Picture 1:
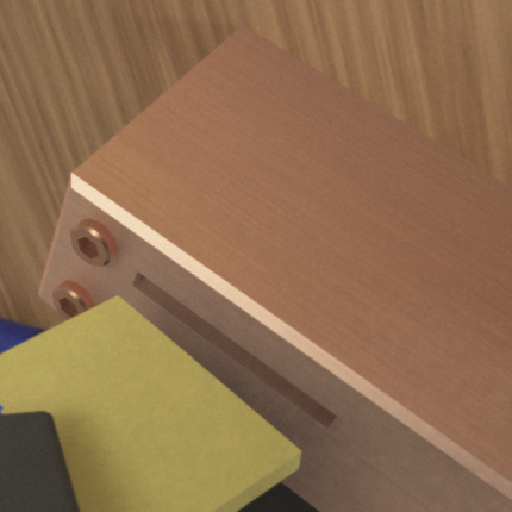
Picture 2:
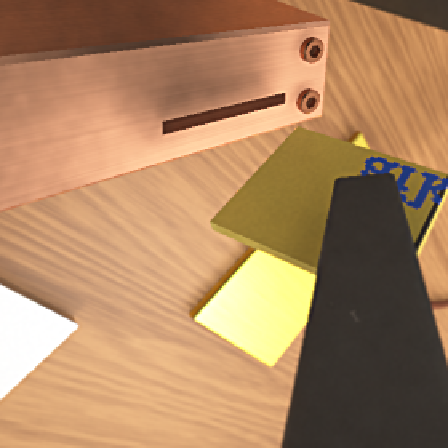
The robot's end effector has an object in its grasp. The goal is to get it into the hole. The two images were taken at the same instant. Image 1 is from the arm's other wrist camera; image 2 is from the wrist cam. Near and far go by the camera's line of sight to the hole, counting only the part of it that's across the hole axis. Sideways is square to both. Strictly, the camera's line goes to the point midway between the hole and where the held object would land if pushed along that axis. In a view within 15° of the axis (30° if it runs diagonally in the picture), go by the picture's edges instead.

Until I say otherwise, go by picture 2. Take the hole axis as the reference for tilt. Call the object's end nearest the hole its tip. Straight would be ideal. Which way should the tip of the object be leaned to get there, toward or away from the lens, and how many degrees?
Away from the lens, 12°
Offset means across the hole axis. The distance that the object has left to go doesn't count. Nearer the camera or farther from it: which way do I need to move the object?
Nearer the camera.
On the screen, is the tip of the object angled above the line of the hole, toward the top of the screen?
No
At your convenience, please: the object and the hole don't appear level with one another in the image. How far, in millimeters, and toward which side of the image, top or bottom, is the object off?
Toward the bottom, 5.6 mm
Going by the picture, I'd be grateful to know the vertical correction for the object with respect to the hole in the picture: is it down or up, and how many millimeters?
Up, 5.6 mm
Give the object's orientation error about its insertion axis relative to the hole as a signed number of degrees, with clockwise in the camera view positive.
-19°
